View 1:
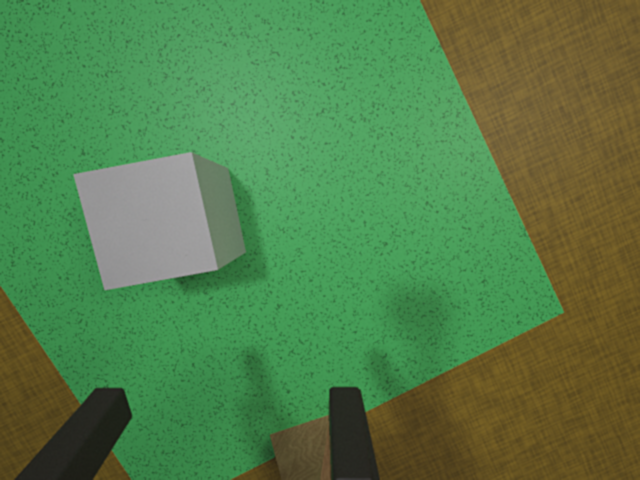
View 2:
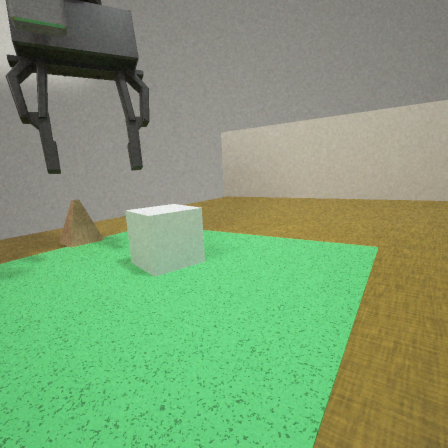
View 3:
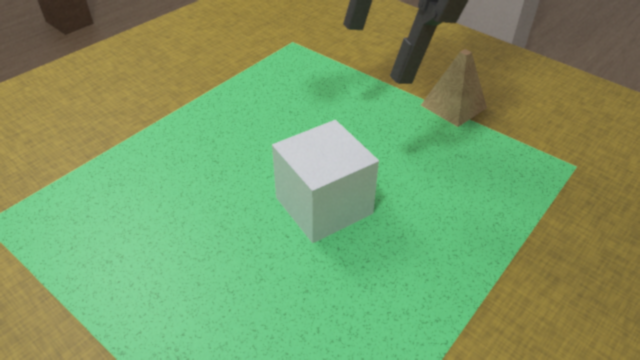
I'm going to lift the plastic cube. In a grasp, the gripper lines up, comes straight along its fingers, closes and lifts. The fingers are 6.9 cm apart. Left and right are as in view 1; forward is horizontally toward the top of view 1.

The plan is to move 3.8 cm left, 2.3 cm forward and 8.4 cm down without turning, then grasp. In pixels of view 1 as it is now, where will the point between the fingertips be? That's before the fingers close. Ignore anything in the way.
(206, 278)

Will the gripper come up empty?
Yes.

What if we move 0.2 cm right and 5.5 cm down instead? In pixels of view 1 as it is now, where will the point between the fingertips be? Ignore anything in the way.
(263, 335)

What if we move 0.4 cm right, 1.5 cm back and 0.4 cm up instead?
(239, 450)

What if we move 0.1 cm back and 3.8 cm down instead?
(253, 351)
